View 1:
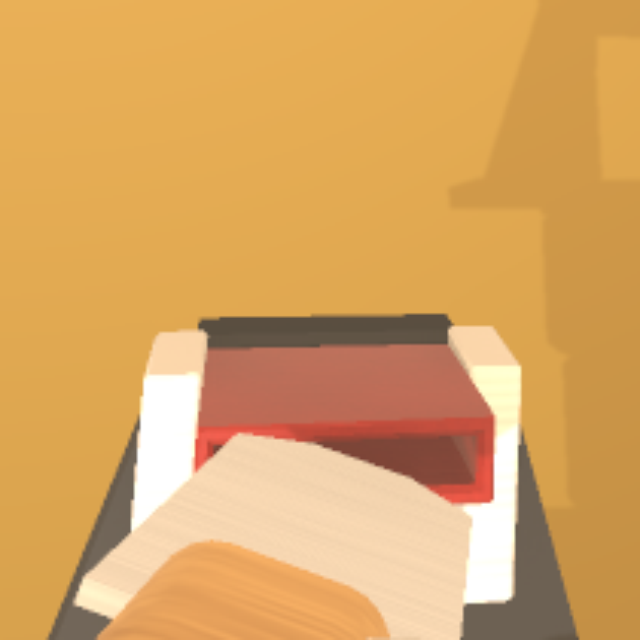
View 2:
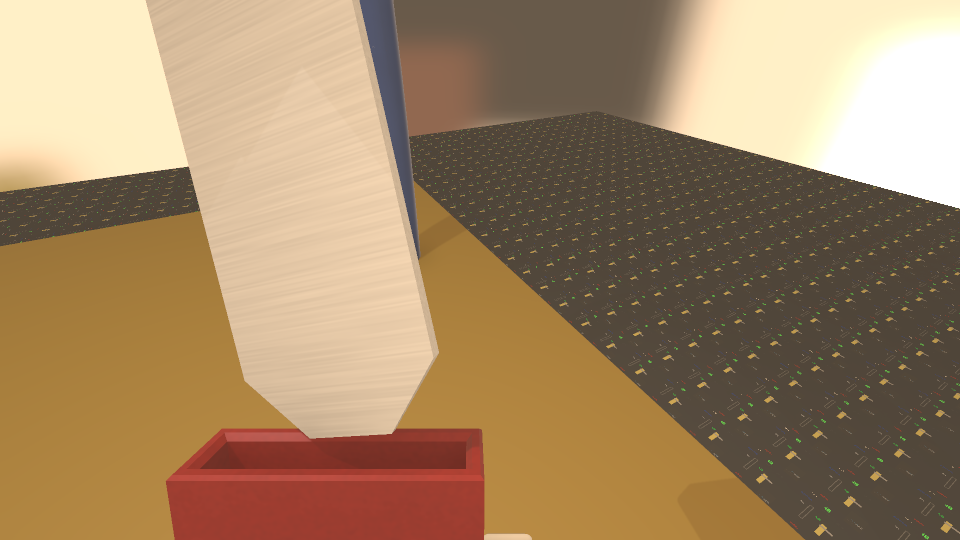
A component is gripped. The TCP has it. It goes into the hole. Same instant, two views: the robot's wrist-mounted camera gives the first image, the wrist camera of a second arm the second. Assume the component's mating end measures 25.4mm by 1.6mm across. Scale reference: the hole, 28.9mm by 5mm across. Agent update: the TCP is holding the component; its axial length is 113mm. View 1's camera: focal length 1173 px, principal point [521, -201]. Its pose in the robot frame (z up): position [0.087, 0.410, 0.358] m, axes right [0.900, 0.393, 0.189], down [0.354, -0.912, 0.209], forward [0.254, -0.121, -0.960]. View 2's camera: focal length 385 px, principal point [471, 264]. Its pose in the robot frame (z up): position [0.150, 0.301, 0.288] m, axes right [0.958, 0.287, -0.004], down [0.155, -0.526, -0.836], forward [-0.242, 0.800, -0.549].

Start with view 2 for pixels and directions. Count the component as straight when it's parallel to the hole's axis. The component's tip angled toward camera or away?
toward

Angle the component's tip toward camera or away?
away

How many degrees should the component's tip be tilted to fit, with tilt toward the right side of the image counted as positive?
-9.4°

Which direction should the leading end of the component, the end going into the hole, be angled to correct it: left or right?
left

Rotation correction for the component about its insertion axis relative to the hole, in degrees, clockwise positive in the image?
-16.4

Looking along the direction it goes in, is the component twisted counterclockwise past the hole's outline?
No.
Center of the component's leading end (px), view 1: [360, 464]
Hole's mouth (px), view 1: [348, 467]
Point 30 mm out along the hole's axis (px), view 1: [376, 590]
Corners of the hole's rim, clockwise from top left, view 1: [213, 447], [478, 437], [476, 485], [209, 498]
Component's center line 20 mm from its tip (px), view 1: [335, 514]
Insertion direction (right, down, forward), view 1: [-0.22, 0.20, 0.96]
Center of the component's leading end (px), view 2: [351, 434]
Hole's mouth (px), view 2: [339, 449]
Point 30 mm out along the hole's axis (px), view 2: [322, 180]
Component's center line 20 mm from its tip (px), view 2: [309, 264]
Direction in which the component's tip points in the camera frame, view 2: [0.21, 0.98, 0.06]
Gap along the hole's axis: 1.5 mm
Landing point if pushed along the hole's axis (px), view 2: [351, 446]
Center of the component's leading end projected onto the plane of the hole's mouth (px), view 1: [359, 460]

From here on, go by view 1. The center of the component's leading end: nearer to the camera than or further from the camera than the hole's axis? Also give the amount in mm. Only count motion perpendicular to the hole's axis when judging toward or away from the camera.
0.2 mm nearer
